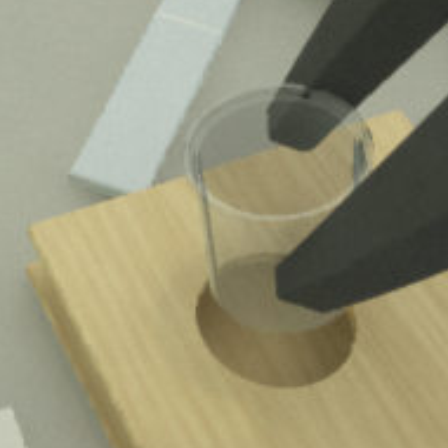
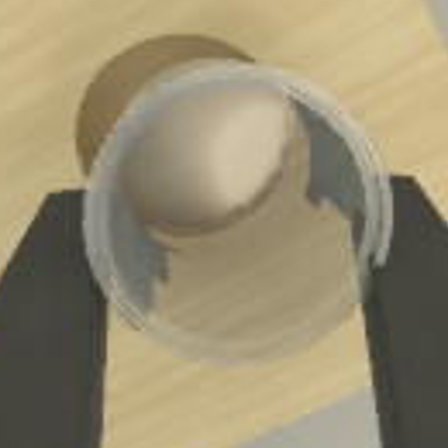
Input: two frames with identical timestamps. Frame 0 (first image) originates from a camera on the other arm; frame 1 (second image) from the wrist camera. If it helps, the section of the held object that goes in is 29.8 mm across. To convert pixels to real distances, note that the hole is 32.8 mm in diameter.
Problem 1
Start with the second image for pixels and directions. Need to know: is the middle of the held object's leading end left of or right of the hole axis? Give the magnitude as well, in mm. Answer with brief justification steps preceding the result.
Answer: Leading end at (214, 162), hole at (182, 140)
Gap along the axis ≈ 9.1 mm
Pushed straight in, it lands at (212, 140)
Its miss has a component of 29.9 px right
Scale that way ≈ 6.57 px/mm
Offset = 29.9 / 6.57 = 4.6 mm
Answer: Right, 4.6 mm
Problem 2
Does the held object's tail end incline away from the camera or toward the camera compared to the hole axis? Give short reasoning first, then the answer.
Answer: Leading end at (214, 162)
30 mm back along its center line: (233, 209)
If it were straight, that would be at (221, 256)
The difference has a component of 43.8 px toward the camera
At about 7.7 px/mm, that's 43.8 / 7.7 = 5.7 mm
Its tail end leans asin(5.7 / 30) = 11° that way, so its leading end points away from the camera
Answer: Toward
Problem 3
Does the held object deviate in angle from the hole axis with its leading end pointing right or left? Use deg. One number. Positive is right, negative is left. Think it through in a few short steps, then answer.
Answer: Leading end at (214, 162)
30 mm back along its center line: (233, 209)
If it were straight, that would be at (221, 256)
The difference has a component of 13.6 px right
At about 8.54 px/mm, that's 13.6 / 8.54 = 1.6 mm
Its tail end leans asin(1.6 / 30) = 3° that way, so its leading end points left
Answer: -3
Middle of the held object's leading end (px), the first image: (283, 273)
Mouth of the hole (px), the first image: (276, 317)
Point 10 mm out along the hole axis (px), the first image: (284, 289)
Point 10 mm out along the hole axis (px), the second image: (182, 165)
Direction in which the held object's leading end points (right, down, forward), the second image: [-0.04, -0.28, 0.96]
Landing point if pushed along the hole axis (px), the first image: (276, 299)
